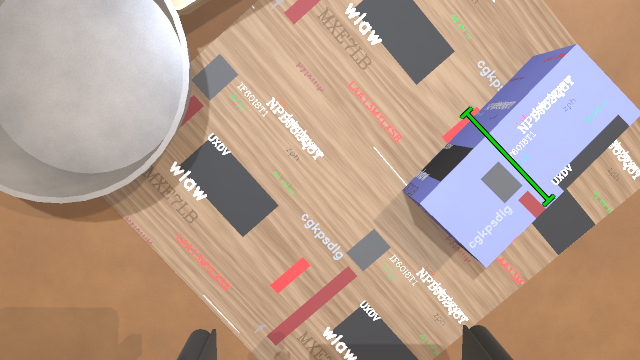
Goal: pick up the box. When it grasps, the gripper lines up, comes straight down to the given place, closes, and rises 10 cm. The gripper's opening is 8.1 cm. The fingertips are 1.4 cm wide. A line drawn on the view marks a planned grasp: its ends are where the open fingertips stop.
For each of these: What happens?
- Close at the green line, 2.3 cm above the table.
It's held firmly, and lifts cleanly.
